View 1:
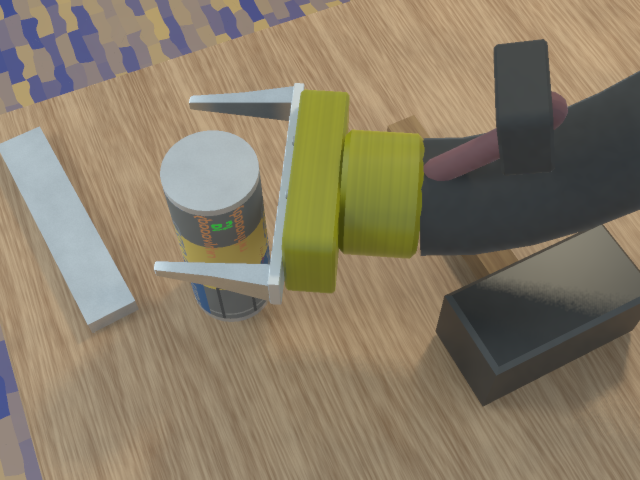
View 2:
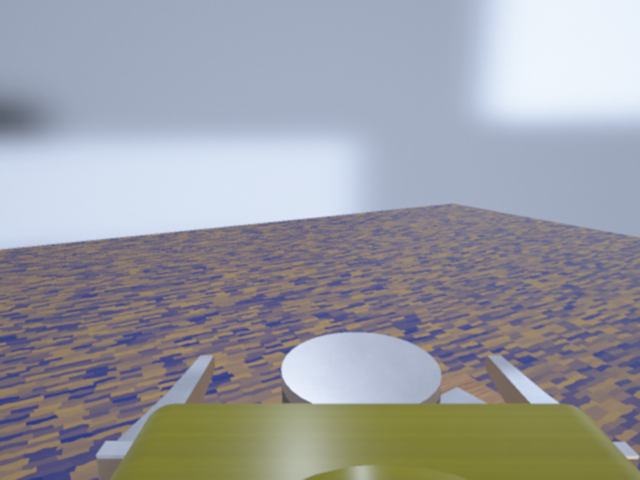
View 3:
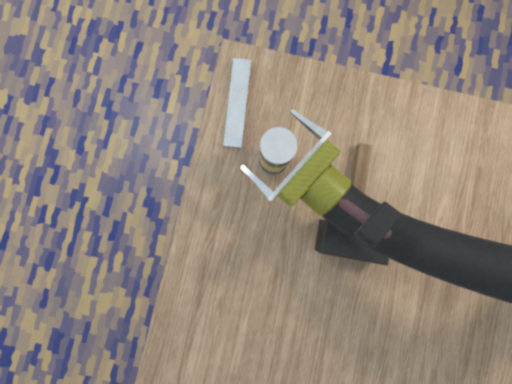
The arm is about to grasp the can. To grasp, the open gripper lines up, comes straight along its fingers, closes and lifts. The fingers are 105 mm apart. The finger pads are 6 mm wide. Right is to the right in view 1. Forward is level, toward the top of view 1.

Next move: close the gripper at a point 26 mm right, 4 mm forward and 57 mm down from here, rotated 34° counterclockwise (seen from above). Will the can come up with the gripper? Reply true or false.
true
